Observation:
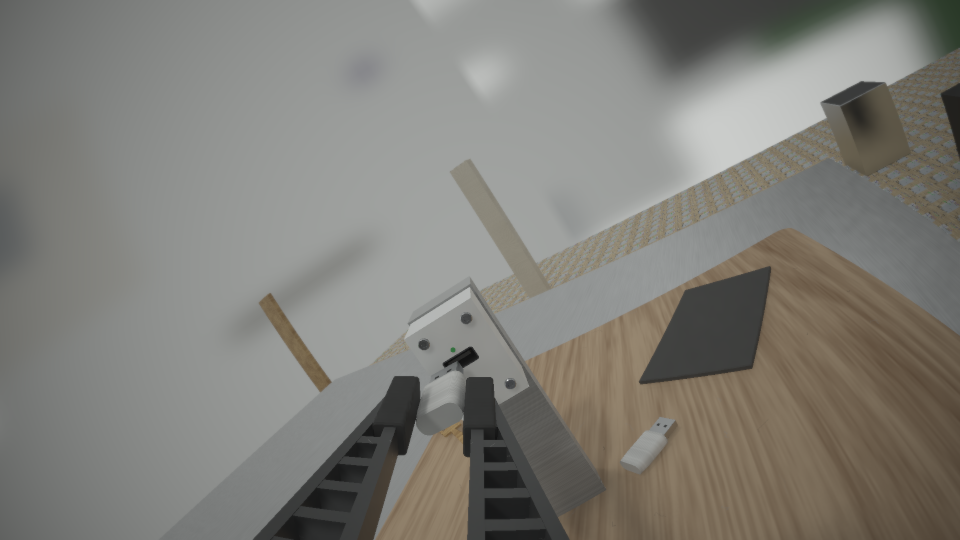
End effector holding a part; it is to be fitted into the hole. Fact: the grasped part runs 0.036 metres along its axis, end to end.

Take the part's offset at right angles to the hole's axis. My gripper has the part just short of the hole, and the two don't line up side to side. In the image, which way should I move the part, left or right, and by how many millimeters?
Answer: Right, 5 mm

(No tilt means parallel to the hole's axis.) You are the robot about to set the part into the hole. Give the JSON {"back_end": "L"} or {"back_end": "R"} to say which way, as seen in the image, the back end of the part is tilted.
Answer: {"back_end": "L"}

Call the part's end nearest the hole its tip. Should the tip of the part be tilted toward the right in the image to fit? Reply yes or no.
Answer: no

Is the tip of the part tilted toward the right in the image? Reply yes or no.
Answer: yes

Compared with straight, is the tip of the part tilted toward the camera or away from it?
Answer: The tip is tilted 2° toward the camera.

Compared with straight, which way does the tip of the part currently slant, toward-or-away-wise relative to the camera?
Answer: Toward the camera

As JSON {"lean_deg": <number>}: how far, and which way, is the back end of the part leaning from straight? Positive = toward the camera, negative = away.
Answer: {"lean_deg": -2}

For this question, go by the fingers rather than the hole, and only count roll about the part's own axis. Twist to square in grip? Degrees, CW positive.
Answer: +31°

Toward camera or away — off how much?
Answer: 4 mm away from the camera.
